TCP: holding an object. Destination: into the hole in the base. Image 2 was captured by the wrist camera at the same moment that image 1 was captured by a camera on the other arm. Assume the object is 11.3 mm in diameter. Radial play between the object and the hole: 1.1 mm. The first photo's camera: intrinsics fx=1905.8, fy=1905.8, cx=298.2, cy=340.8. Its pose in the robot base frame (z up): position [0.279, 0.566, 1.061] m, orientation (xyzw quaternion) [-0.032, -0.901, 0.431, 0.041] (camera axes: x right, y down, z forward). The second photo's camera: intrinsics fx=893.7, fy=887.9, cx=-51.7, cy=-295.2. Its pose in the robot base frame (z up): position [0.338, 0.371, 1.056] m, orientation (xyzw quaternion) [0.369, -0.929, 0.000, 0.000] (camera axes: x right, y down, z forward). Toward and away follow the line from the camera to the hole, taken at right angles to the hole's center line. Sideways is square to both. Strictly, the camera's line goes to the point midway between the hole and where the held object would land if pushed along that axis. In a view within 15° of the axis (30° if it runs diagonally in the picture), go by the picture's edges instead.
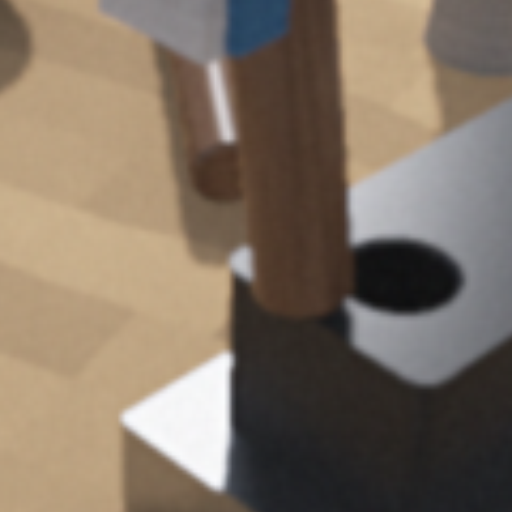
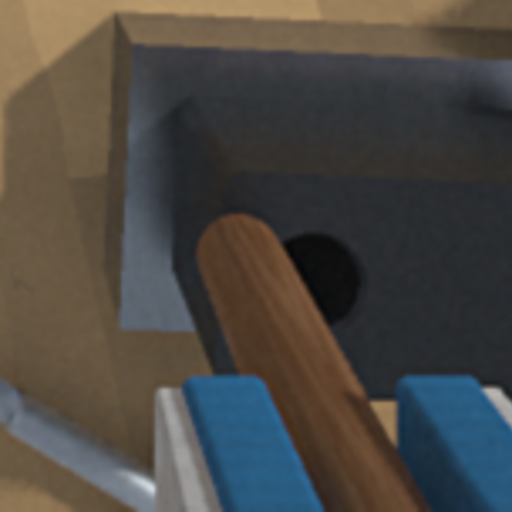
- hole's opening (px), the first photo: (398, 274)
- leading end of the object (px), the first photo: (304, 292)
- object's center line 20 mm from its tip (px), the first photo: (292, 140)
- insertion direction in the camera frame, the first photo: [-0.05, 0.78, 0.63]
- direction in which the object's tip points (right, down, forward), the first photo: [0.07, 0.78, 0.63]
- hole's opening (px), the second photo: (313, 285)
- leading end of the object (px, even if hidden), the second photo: (237, 253)
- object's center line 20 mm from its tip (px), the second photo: (280, 345)
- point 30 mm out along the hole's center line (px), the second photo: (430, 472)
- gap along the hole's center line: 1 mm
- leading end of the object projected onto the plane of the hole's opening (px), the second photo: (236, 250)
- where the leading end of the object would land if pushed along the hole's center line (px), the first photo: (304, 297)

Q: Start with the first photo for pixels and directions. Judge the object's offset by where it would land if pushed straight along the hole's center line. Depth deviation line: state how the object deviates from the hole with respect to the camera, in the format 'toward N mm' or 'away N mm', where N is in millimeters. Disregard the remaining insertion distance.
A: toward 6 mm

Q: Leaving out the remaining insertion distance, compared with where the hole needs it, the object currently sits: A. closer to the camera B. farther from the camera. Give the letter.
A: A

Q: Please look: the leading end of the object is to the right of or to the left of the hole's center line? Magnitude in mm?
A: 10 mm left

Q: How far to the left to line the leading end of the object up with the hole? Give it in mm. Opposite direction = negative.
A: -10

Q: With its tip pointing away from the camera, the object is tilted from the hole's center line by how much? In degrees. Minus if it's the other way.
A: 0

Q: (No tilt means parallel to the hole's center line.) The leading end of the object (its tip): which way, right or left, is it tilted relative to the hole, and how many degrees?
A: Right, 6°

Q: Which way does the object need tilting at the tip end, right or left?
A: Left

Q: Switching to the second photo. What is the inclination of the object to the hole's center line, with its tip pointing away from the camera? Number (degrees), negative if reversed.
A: +6
